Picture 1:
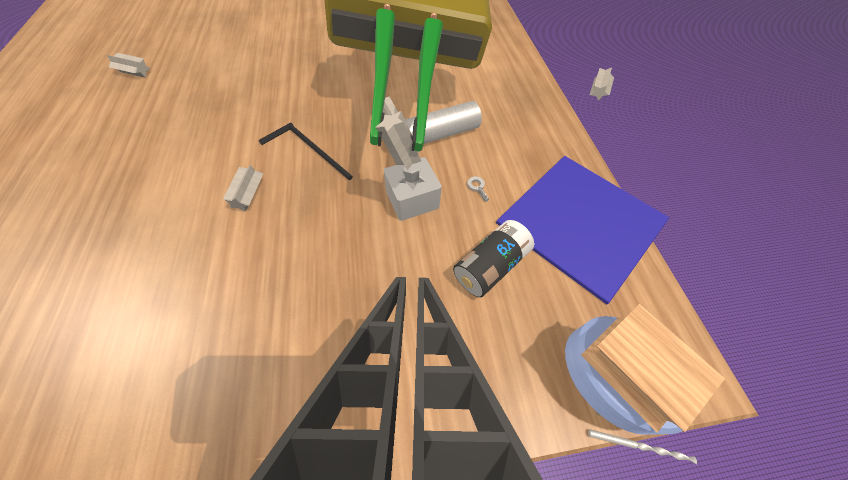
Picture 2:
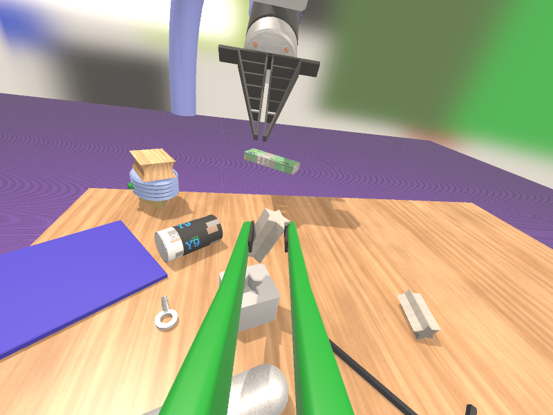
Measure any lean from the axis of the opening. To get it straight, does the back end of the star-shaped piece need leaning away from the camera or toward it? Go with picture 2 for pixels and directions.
Away from the camera

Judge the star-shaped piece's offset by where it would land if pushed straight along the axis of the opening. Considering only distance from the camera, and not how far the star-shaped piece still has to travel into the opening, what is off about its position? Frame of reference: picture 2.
It is too far from the camera

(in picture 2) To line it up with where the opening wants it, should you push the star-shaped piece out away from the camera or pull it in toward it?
Pull in

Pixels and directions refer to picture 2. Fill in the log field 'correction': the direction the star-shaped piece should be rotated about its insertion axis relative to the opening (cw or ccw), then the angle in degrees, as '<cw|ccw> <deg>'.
ccw 13

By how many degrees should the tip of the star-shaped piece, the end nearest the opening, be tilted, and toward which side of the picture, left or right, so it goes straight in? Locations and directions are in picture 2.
20° to the right

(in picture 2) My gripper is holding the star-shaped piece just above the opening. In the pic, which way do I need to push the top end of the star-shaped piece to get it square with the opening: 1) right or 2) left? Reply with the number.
2
